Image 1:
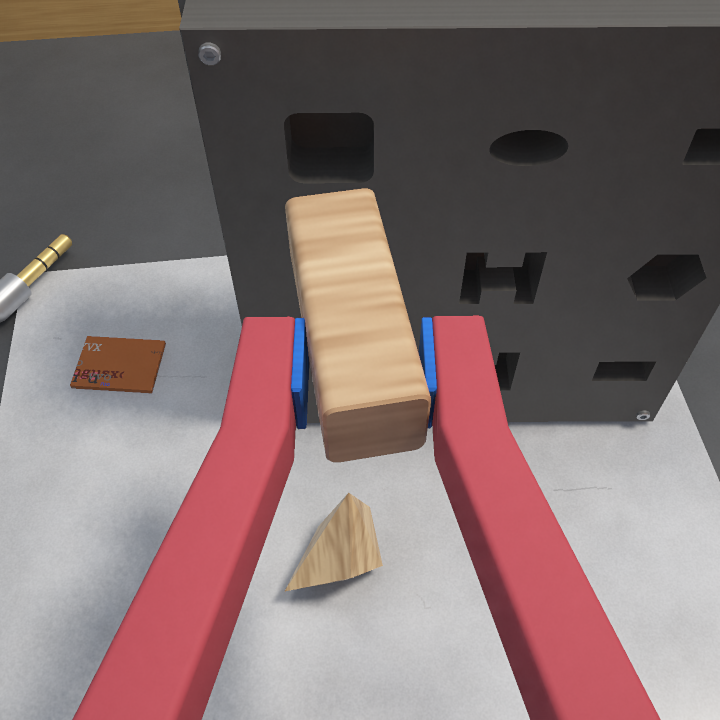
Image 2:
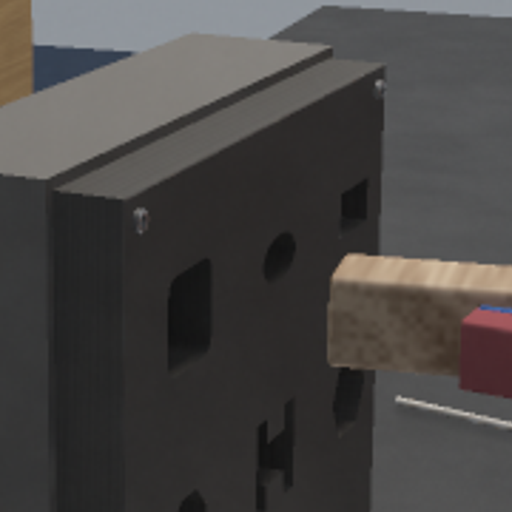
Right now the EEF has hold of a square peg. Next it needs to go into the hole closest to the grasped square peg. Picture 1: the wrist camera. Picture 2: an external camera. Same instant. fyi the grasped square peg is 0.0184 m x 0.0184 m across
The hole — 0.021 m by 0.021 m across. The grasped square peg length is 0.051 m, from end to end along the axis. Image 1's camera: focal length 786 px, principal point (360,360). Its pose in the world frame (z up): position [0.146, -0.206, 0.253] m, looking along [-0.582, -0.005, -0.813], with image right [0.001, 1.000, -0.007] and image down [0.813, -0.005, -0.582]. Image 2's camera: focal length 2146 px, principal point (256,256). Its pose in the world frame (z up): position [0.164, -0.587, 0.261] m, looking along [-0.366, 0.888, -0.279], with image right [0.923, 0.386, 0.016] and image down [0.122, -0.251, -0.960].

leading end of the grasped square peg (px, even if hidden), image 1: (330,224)
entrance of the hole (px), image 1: (330,149)
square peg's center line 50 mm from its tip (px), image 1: (375,425)
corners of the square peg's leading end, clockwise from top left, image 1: (286,198), (371,187), (371,247), (293,257)
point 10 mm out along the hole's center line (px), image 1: (329,177)
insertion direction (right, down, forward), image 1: [0.00, -0.81, 0.58]
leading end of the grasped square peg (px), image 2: (336,309)
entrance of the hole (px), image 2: (190,317)
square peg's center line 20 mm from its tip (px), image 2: (439,317)
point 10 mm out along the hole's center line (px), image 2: (236,324)
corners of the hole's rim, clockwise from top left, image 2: (168,281), (212,253), (211,351), (168,382)
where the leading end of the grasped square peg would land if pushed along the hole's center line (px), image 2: (192,288)
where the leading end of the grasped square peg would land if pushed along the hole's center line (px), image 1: (333,130)

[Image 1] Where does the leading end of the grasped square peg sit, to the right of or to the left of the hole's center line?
right

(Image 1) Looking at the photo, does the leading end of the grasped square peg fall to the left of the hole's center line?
no

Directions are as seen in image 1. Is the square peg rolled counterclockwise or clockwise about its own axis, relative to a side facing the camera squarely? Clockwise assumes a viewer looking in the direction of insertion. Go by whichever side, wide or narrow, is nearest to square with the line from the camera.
clockwise

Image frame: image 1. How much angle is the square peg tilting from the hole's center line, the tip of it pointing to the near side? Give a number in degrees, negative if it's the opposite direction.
-1

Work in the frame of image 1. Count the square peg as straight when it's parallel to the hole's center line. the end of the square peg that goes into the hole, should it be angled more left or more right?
right

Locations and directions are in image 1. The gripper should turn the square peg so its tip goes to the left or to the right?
So the tip goes to the right.

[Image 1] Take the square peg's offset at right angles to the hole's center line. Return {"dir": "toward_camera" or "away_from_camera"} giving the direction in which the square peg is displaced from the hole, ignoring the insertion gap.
{"dir": "toward_camera"}

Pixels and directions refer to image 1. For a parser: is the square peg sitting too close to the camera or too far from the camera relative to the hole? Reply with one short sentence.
It is too close to the camera.
